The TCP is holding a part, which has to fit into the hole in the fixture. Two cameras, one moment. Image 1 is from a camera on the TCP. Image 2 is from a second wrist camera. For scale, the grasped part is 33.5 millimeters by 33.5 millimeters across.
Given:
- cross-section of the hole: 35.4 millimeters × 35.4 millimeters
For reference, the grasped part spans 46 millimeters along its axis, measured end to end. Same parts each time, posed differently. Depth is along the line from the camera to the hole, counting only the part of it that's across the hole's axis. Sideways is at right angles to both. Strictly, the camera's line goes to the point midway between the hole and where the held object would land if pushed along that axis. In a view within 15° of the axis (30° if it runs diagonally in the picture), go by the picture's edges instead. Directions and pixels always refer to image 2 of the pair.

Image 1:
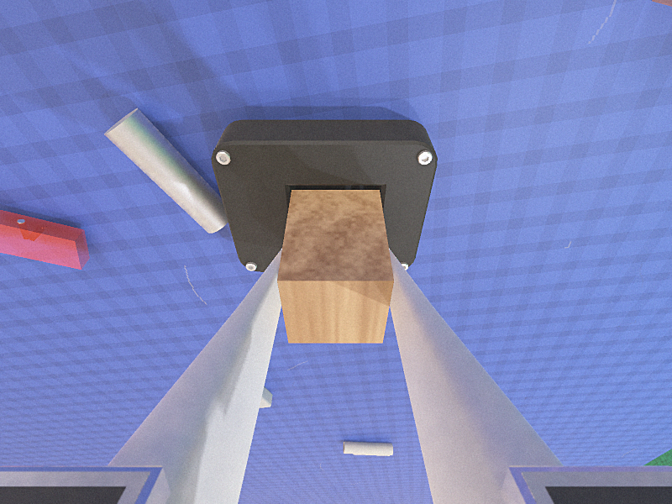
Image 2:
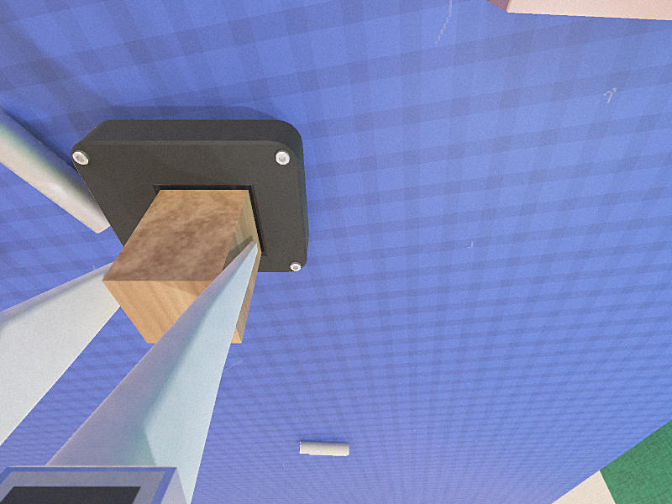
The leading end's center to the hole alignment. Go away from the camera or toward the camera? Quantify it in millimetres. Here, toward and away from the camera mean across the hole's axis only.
0.0 mm
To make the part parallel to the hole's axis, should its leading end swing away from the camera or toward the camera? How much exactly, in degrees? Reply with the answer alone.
0°
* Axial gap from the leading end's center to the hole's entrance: 0.2 mm

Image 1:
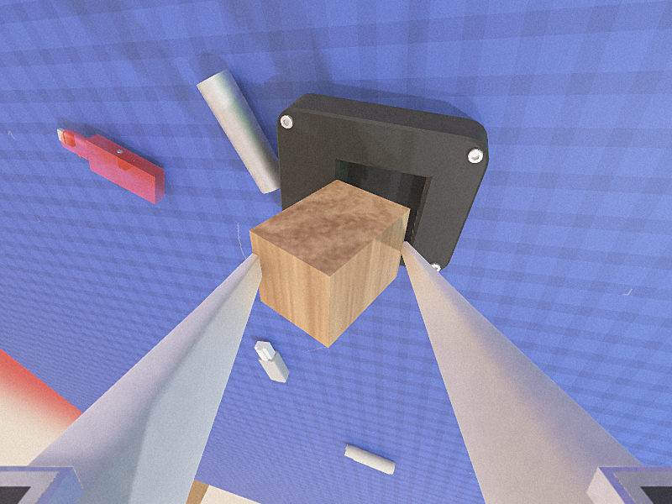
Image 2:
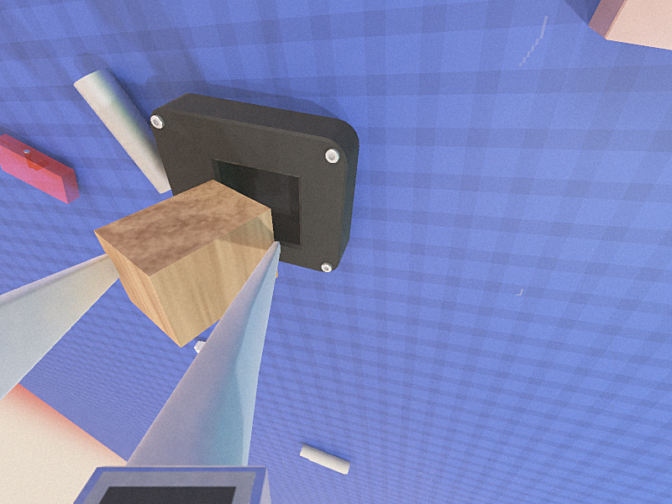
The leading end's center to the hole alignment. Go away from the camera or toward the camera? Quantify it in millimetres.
Toward, 3.4 mm
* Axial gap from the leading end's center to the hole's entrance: 11.3 mm

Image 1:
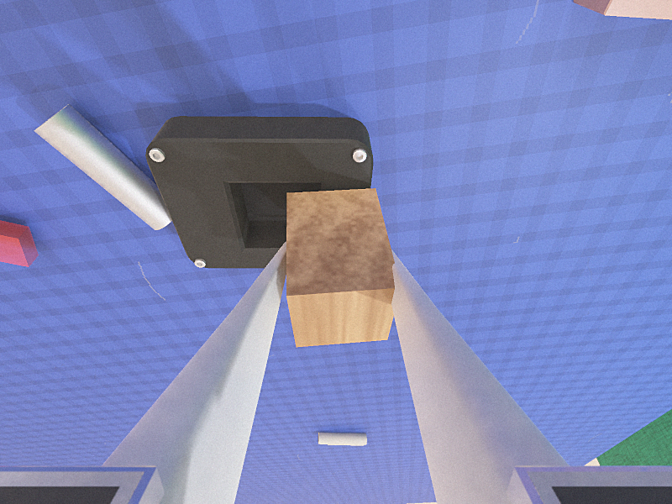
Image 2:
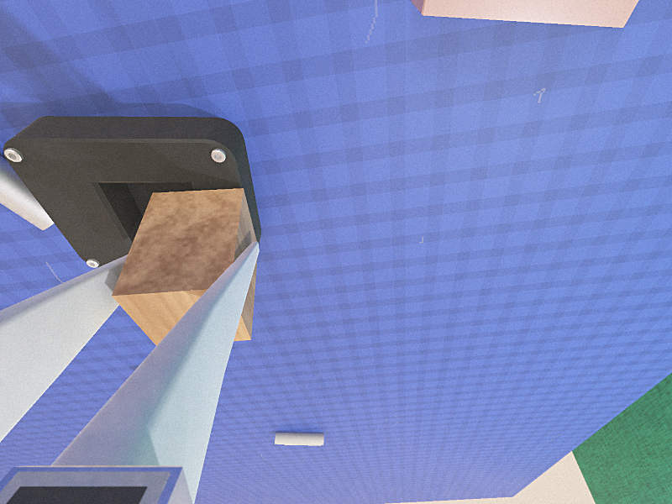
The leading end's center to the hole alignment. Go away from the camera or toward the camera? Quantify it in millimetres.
Away, 12.3 mm
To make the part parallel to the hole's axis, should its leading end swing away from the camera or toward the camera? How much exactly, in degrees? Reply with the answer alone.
Away, 1°
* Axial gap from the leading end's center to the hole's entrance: 2.3 mm

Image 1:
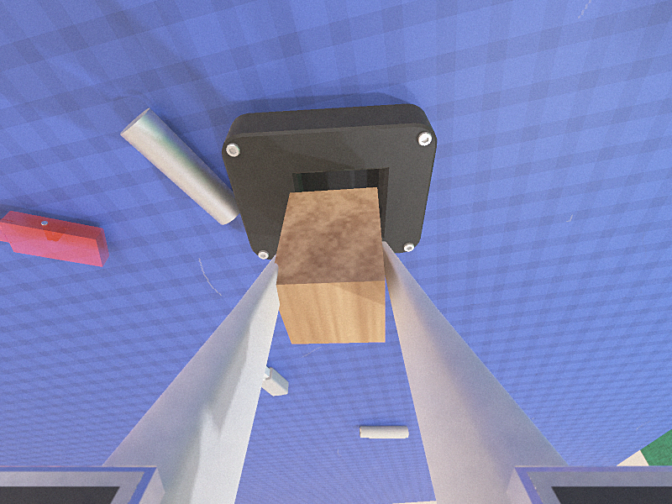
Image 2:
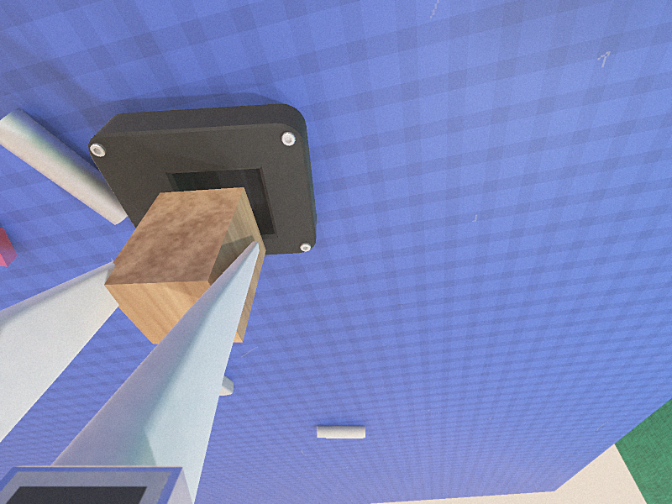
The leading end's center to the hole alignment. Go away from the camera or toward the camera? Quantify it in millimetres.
Toward, 1.4 mm
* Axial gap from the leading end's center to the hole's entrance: 9.6 mm
